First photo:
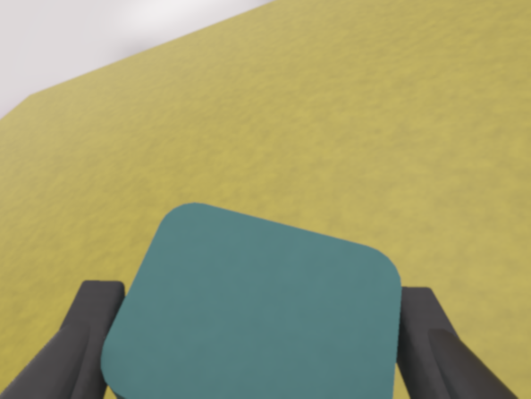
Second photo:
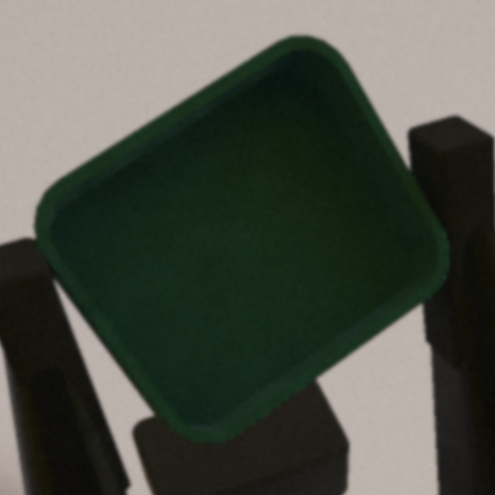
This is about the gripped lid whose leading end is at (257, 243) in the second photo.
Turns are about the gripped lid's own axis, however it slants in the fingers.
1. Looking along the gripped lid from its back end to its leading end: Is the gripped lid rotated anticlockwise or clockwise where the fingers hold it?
clockwise
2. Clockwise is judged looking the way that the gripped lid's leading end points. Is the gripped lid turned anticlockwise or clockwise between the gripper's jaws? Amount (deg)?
clockwise, 15.7°
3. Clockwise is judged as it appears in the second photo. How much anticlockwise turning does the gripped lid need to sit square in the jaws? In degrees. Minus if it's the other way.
-15.7
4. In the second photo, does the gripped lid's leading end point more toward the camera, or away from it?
toward
